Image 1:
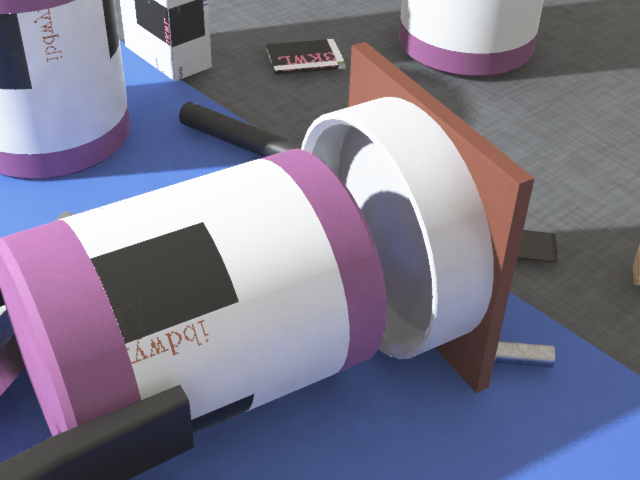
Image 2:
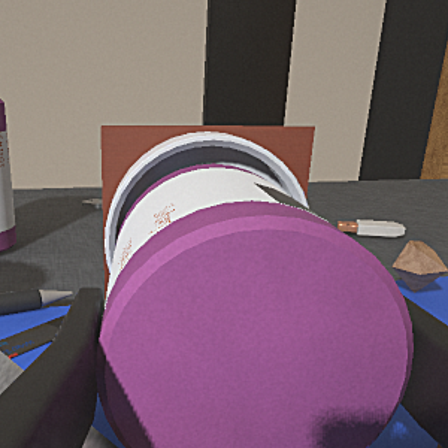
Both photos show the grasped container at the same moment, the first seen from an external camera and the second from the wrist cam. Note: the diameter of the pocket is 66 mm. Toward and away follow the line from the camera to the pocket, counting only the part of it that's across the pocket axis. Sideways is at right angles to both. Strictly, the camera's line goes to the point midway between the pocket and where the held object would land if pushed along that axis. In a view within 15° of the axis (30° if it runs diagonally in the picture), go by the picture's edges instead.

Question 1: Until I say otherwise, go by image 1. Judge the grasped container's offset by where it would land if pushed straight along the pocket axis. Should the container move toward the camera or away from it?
toward
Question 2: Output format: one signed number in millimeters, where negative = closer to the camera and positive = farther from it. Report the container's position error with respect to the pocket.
3
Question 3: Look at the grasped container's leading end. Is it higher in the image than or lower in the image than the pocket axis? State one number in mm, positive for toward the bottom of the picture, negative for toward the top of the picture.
+1
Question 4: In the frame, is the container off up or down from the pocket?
down
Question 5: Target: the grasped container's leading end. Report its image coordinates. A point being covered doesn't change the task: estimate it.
(329, 254)
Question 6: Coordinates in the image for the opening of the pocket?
(360, 238)
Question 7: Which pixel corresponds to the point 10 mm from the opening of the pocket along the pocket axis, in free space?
(329, 249)
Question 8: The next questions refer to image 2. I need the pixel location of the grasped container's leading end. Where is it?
(207, 259)
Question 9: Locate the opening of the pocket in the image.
(207, 244)
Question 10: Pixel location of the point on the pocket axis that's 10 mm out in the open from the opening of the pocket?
(211, 252)
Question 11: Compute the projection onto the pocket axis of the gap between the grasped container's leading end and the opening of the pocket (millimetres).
10 mm
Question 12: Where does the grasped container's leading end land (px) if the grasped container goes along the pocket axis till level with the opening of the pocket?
(204, 252)
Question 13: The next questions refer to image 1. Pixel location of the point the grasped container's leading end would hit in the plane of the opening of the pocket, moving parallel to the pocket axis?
(357, 243)
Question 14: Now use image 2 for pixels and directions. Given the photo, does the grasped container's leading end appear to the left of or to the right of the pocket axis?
Left
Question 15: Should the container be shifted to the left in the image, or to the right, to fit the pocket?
It should be shifted to the right.
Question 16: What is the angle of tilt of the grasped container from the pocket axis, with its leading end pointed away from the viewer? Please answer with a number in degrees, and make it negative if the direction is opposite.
0
